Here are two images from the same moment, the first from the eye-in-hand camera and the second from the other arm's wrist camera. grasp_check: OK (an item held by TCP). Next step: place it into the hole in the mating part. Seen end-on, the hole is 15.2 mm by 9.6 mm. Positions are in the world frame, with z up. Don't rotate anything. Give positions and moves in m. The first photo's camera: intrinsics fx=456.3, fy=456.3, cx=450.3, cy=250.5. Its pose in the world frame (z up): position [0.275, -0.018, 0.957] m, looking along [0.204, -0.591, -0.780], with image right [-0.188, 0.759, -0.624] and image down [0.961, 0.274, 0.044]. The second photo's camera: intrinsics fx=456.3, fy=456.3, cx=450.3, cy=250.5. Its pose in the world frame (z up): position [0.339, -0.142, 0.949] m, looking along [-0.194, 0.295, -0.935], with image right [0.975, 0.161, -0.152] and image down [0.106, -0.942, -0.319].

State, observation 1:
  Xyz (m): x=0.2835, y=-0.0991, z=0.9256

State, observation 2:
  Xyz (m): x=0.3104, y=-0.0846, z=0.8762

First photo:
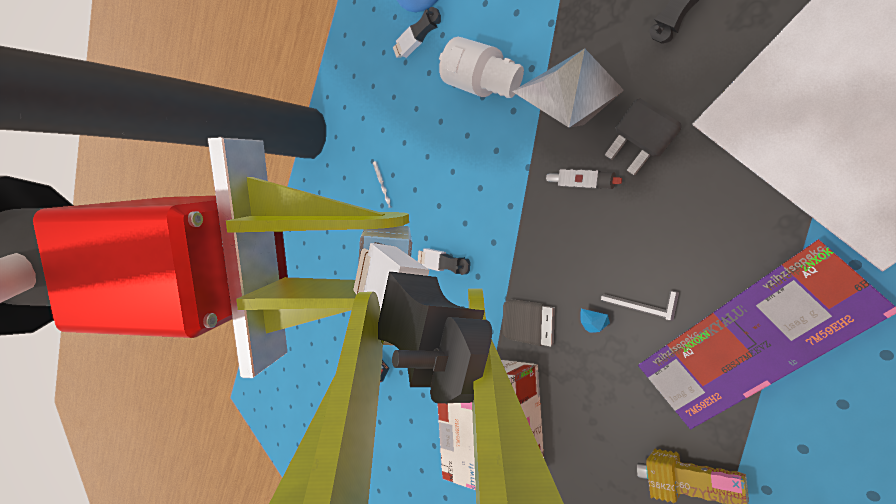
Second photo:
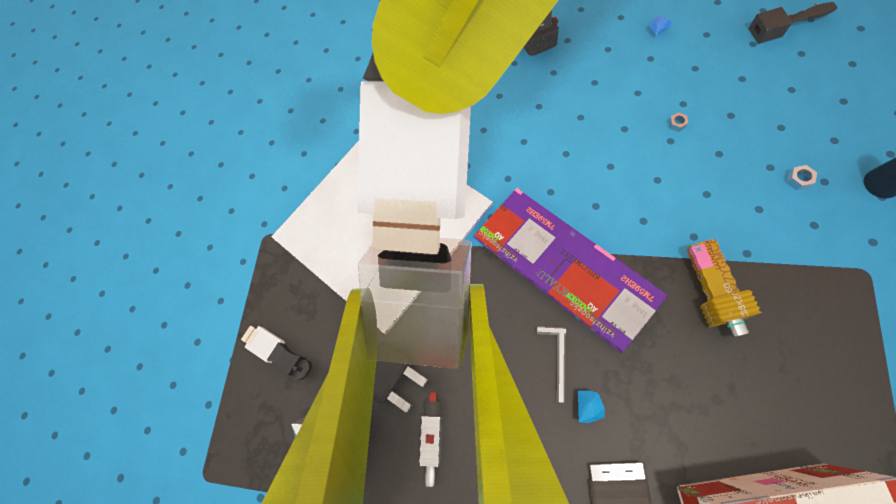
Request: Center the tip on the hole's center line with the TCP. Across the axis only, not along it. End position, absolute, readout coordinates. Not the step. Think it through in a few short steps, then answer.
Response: Now at x=0.3104, y=-0.0846, z=0.8762
Move by x=0.0002, y=0.0030, z=-0.0031
x: 0.3104 + 0.0002 = 0.3106
y: -0.0846 + 0.0030 = -0.0816
z: 0.8762 - 0.0031 = 0.8731
=> x=0.3106, y=-0.0816, z=0.8731

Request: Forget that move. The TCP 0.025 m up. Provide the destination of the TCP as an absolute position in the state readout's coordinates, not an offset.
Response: x=0.3104, y=-0.0846, z=0.9012
